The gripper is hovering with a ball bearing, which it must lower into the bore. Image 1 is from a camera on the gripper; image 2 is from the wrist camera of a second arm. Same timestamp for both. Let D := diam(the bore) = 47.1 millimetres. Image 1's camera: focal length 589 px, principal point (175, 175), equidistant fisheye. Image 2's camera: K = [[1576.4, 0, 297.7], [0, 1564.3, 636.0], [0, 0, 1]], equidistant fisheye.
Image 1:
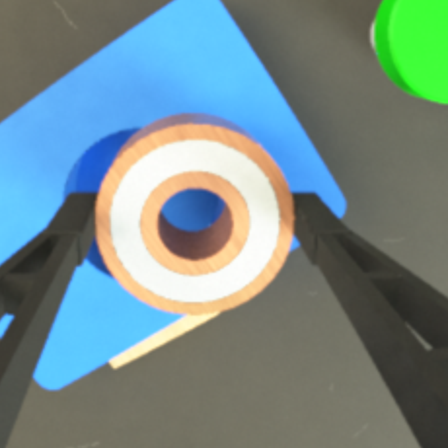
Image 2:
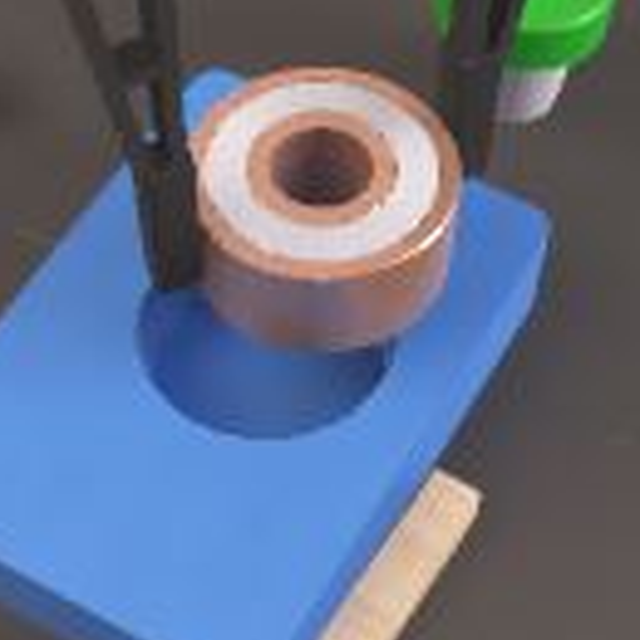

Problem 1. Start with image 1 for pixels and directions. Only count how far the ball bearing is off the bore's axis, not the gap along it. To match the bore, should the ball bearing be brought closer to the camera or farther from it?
Farther
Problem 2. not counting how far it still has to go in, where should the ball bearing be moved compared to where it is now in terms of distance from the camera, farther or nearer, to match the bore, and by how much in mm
farther, 6 mm
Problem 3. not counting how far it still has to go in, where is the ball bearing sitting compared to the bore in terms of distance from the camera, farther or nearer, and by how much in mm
nearer, 6 mm
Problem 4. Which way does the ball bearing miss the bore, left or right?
right
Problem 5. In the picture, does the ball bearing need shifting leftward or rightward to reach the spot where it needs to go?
It needs shifting leftward.
